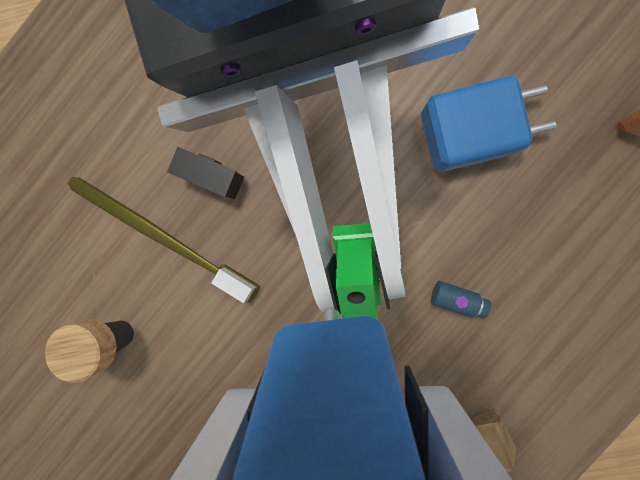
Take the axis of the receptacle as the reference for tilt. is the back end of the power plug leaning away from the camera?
no
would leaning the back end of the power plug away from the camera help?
yes
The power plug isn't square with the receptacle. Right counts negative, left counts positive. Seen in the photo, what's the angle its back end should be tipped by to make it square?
2.7°
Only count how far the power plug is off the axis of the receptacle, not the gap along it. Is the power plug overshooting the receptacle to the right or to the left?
left
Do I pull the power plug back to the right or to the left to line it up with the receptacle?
right
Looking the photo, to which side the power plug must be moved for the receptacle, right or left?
Right
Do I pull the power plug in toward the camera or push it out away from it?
Pull it in toward the camera, 2.4 mm.
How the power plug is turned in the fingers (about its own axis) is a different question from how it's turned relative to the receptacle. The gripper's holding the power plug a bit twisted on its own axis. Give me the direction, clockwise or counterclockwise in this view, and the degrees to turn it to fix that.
Clockwise, 6.6°
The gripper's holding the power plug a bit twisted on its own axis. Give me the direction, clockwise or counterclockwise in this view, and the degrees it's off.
Counterclockwise, 6.6°
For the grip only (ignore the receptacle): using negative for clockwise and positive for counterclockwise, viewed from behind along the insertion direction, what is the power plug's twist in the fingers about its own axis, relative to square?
6.6°
